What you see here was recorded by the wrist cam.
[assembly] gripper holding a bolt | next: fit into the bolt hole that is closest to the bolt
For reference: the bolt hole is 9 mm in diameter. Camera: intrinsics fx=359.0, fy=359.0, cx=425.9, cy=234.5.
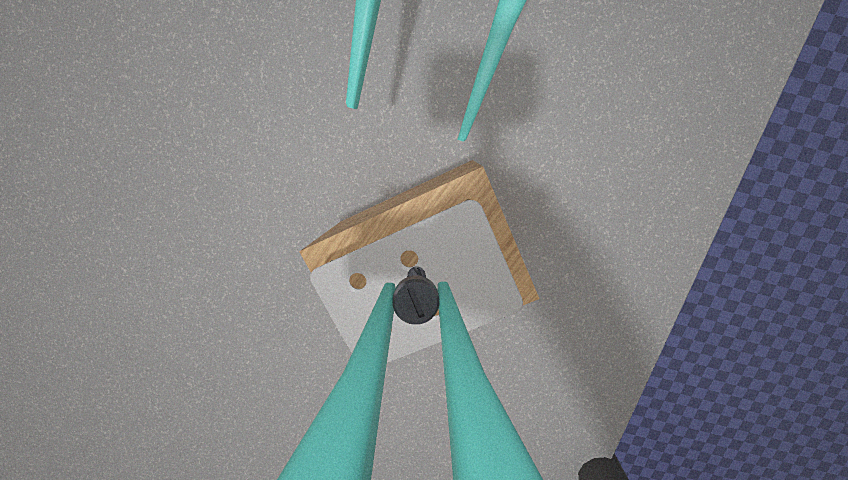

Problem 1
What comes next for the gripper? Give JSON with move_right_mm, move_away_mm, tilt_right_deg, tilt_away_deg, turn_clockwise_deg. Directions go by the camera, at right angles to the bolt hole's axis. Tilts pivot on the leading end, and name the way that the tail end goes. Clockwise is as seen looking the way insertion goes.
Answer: {"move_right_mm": -5.2, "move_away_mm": 2.8, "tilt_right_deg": -2, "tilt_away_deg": 8, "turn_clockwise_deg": 0}
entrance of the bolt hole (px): [409, 259]
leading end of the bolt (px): [416, 275]
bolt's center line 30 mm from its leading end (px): [416, 295]
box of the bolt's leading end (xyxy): [407, 266, 425, 283]
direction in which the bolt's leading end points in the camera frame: [-0.02, -0.12, 0.99]
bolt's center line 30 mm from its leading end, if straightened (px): [409, 305]
